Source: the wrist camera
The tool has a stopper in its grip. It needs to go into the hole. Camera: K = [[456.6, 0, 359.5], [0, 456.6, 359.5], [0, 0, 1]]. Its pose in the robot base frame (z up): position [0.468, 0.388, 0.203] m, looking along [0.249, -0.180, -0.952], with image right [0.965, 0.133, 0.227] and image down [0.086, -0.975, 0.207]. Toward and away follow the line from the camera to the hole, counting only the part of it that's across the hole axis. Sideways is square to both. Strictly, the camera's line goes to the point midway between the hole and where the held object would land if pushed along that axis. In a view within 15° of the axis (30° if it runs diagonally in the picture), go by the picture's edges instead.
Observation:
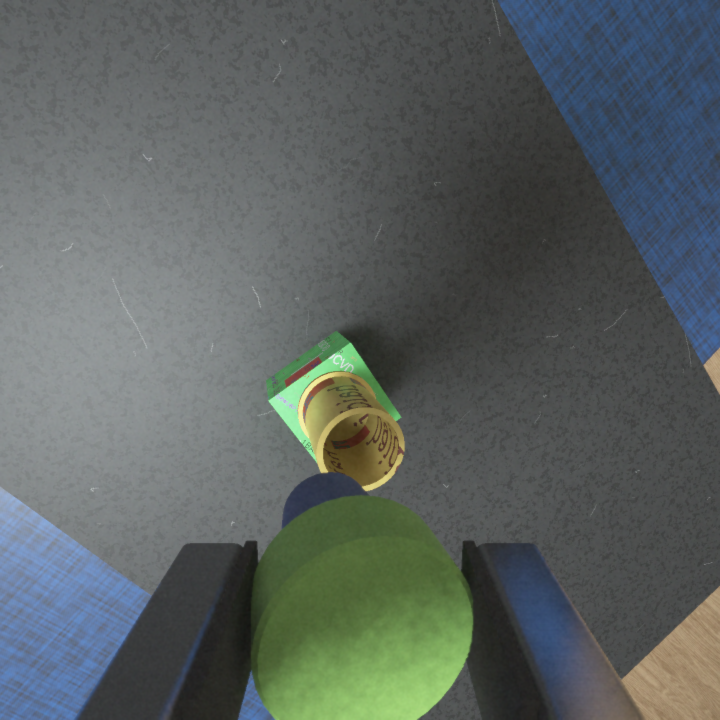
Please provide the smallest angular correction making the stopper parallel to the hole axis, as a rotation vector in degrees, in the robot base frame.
[2, 0, 0]
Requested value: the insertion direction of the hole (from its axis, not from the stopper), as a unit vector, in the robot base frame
[0.00, 0.00, -1.00]
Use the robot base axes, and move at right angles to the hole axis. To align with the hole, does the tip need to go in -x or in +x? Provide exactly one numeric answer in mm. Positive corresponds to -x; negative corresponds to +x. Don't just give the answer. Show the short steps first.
Move right ≈ 17.5 mm, along [0.87, 0.49, 0.00]
Move away from the camera ≈ 9.1 mm, along [0.49, -0.87, 0.00]
x: 17.5 × 0.87 + 9.1 × 0.49 = 19.7 mm
So: -19.7
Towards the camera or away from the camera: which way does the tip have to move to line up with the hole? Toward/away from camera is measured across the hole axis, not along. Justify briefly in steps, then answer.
Tip at (326, 513), hole at (361, 450)
Gap along the axis ≈ 42.5 mm
Pushed straight in, it lands at (307, 450)
Its miss has a component of 23.1 px towards the camera
Scale that way ≈ 2.54 px/mm
Offset = 23.1 / 2.54 = 9.1 mm
So: away
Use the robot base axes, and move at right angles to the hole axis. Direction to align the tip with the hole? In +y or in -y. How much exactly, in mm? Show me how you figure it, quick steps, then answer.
Move right ≈ 17.5 mm, along [0.87, 0.49, 0.00]
Move away from the camera ≈ 9.1 mm, along [0.49, -0.87, 0.00]
y: 17.5 × 0.49 + 9.1 × -0.87 = 0.7 mm
So: 0.7 mm +y
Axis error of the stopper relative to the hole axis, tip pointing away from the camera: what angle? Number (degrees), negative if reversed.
+2
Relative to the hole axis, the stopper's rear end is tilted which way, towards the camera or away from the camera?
towards
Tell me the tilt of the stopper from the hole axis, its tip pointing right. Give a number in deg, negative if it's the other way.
-1
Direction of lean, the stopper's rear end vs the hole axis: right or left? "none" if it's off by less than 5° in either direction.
none
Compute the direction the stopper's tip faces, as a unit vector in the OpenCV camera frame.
[-0.23, -0.17, 0.96]
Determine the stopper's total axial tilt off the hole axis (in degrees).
2
